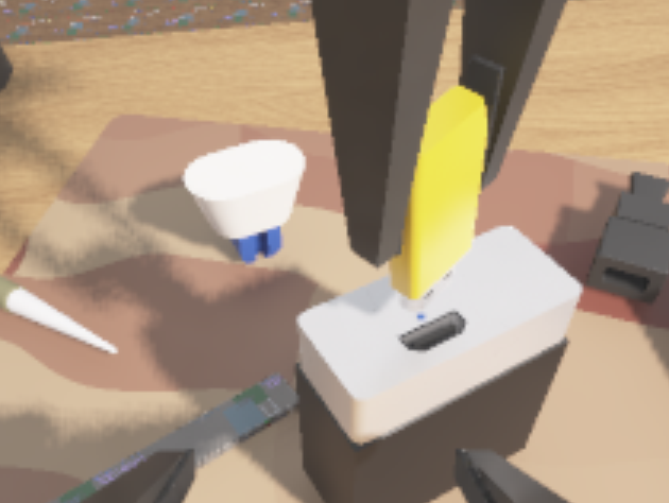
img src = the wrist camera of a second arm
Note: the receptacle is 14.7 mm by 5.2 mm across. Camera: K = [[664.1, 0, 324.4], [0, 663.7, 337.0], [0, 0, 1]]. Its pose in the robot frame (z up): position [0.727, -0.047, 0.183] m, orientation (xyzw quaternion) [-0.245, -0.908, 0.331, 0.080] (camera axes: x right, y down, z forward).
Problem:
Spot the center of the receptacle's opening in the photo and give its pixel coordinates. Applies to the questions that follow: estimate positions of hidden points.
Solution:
[435, 332]
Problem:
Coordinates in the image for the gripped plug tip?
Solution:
[429, 291]
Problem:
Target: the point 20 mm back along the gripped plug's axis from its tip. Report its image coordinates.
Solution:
[433, 229]
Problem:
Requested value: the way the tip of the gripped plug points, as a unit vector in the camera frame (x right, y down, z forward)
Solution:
[0.10, 0.52, 0.85]
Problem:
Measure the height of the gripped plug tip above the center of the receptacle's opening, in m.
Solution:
0.0103
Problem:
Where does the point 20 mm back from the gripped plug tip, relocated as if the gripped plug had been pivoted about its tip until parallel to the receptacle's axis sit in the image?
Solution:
[440, 218]
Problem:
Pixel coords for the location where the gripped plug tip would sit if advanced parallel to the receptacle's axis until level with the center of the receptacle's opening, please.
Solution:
[424, 322]
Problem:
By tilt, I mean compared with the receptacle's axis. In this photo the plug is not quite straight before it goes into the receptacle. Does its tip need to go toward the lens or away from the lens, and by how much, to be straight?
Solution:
Toward the lens, 9°
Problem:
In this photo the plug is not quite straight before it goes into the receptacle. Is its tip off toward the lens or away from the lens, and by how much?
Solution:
Away from the lens, 9°
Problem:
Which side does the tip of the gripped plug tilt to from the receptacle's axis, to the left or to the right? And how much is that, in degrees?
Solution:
3° right
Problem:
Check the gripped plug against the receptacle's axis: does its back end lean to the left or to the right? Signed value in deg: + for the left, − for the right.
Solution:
+3
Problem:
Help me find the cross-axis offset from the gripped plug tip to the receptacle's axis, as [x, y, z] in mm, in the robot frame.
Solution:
[-0.3, 3.6, 0.0]
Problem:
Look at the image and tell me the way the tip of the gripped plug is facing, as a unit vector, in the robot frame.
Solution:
[-0.14, -0.08, -0.99]
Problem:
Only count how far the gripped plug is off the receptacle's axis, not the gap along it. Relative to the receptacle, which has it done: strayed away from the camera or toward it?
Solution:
away
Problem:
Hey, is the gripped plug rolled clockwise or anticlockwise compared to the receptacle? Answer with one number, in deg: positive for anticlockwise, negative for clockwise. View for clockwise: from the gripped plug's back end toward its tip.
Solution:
+15
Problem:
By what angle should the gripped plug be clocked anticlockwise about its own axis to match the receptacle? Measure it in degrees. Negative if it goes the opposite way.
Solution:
-15
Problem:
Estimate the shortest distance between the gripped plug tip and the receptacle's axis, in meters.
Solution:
0.0036
